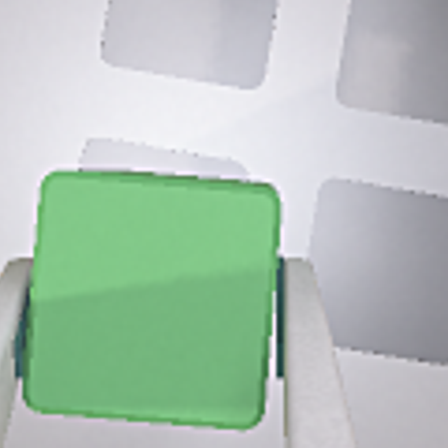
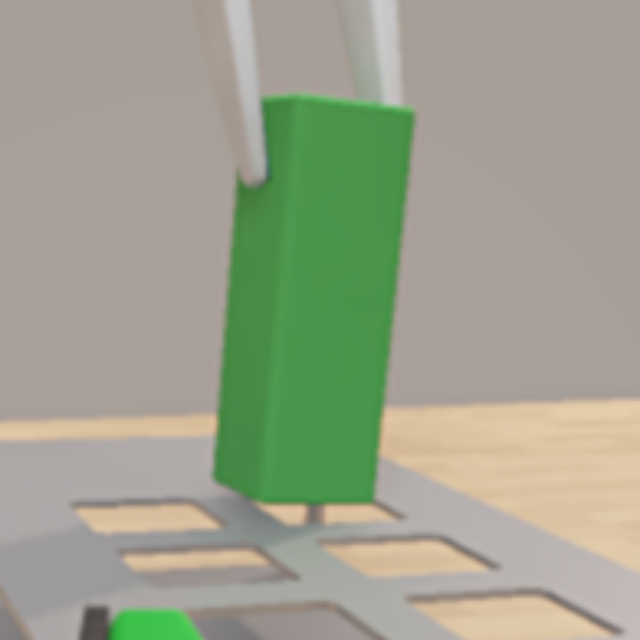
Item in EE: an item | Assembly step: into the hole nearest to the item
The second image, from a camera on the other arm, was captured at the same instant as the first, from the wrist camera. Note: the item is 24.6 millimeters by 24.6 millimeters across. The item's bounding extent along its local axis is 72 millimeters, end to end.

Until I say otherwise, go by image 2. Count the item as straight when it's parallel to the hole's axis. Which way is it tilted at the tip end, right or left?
left
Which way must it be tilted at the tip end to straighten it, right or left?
right
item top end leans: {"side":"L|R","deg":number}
{"side":"R","deg":2.5}
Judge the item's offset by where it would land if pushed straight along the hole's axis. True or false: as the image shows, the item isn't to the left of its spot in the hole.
False
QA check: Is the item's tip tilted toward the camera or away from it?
The tip is tilted 2.1° toward the camera.
